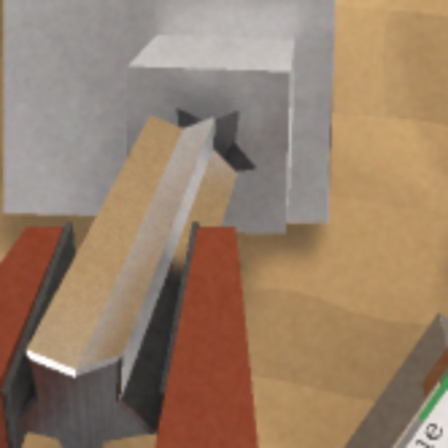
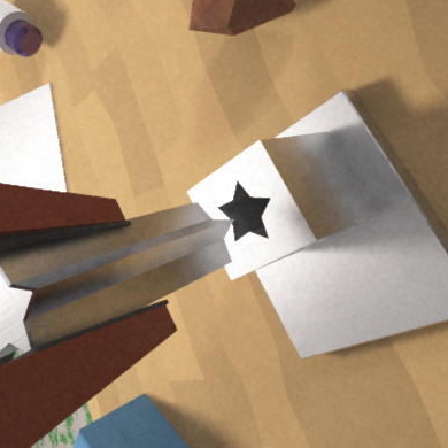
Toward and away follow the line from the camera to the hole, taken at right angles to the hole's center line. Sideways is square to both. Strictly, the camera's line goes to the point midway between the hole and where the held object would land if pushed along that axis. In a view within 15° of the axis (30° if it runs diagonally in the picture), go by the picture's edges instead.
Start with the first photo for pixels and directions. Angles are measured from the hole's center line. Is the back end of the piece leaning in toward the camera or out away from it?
away
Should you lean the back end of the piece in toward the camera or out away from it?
toward
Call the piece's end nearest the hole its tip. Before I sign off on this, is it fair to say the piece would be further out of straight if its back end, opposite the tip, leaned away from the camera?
Yes
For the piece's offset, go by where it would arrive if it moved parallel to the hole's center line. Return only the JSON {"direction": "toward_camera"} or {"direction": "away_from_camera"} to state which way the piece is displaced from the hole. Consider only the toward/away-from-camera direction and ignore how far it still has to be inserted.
{"direction": "toward_camera"}
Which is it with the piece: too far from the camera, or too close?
Too close to the camera, 2 mm.
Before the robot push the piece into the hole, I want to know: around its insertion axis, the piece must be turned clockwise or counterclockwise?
Clockwise
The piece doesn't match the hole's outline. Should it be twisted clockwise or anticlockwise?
clockwise
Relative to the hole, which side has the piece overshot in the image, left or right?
Left
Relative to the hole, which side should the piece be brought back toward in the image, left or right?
Right
